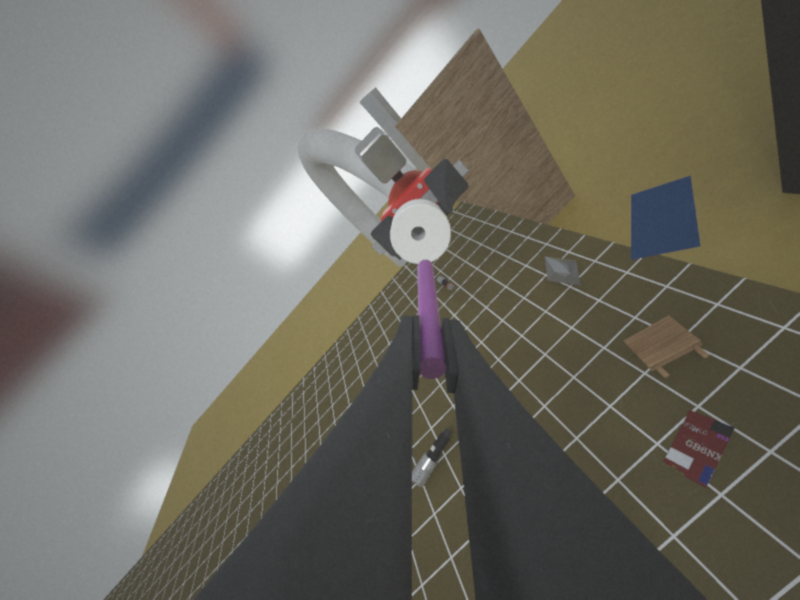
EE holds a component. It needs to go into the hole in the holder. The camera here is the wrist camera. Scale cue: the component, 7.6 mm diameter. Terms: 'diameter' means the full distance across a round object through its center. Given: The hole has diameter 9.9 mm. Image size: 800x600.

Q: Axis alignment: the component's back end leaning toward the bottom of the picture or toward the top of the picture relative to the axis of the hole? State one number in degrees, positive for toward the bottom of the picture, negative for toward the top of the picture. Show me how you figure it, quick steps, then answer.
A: Tip at x=425, y=266
50 mm back along its center line: x=428, y=318
If it were straight, that would be at x=432, y=314
The difference has a component of 4.0 px toward the bottom of the picture
At about 2.49 px/mm, that's 4.0 / 2.49 = 1.6 mm
Its back end leans asin(1.6 / 50) = 2° that way, so its tip points toward the top of the picture
So: 2
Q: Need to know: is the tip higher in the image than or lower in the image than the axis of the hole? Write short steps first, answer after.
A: Tip at x=425, y=266, hole at x=418, y=233
Gap along the axis ≈ 59.0 mm
Pushed straight in, it lands at x=420, y=237
Its miss has a component of 3.7 px toward the bottom of the picture
Scale that way ≈ 1.47 px/mm
Offset = 3.7 / 1.47 = 2.5 mm
So: lower
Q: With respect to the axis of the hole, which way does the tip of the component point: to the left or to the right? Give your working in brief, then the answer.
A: Tip at x=425, y=266
50 mm back along its center line: x=428, y=318
If it were straight, that would be at x=432, y=314
The difference has a component of 4.1 px to the left
At about 2.84 px/mm, that's 4.1 / 2.84 = 1.4 mm
Its back end leans asin(1.4 / 50) = 2° that way, so its tip points to the right
So: right
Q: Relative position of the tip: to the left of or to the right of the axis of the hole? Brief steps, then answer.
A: Tip at x=425, y=266, hole at x=418, y=233
Gap along the axis ≈ 59.0 mm
Pushed straight in, it lands at x=420, y=237
Its miss has a component of 2.4 px to the right
Scale that way ≈ 1.49 px/mm
Offset = 2.4 / 1.49 = 1.6 mm
So: right
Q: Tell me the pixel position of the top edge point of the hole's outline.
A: x=418, y=226
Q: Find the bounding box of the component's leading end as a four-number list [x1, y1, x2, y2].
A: [417, 259, 432, 273]
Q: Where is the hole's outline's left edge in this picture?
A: x=410, y=233
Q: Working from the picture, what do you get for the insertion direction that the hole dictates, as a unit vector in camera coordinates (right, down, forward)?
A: [0.01, -0.42, 0.91]
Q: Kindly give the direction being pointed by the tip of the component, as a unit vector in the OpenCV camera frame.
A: [0.04, -0.45, 0.89]
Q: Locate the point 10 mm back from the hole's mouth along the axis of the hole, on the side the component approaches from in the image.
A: x=418, y=237
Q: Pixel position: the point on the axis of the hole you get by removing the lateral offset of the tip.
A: x=422, y=261
